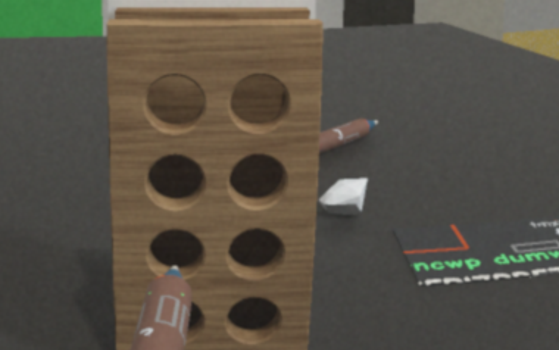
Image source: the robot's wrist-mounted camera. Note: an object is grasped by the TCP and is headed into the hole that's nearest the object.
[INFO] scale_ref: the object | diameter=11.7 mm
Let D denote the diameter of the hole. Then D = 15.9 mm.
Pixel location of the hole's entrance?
(175, 255)
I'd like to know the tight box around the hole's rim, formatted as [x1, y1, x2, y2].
[148, 231, 203, 278]
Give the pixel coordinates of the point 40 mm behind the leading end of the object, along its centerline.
(159, 340)
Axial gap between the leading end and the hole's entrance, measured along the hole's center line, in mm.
10.2 mm
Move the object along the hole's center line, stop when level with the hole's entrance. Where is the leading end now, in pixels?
(175, 251)
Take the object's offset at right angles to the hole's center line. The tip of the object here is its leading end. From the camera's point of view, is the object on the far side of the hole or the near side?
The near side
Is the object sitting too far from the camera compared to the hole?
No
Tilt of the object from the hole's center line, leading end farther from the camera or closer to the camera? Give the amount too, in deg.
Farther, 2.1°
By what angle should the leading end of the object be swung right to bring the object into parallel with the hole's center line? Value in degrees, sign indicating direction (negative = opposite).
-3.9
